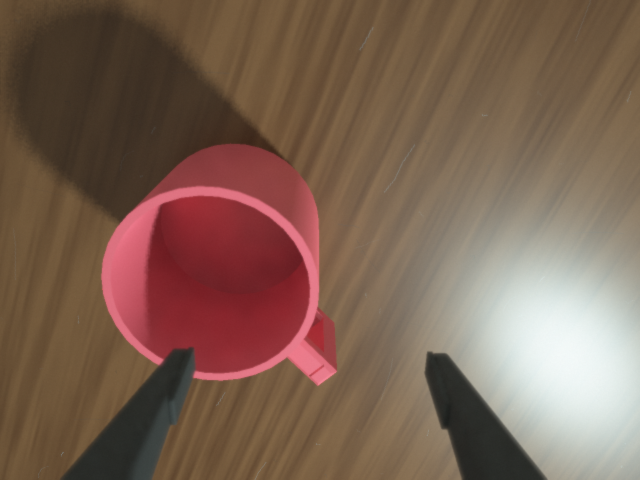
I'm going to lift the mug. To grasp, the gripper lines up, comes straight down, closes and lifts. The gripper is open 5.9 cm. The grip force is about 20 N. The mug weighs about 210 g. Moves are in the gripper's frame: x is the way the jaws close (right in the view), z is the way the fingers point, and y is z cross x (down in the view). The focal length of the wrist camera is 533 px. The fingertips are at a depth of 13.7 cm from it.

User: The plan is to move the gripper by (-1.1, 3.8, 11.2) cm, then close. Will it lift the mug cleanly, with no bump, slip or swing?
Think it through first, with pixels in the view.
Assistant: Open fingertips: (227, 288) and (351, 290)
Their height above the table: 4.0 cm
Way in: clear.
The fingers overlap it by 3.7 cm from their tips.
Width at the pads: 0.7 cm
Once gripped, the pads press on it head-on.
Weight: about 210 g
Center of mass: (237, 255), 3.6 cm horizontally from the middle of where it's gripped
The pads can hold that.
Answer: Yes.
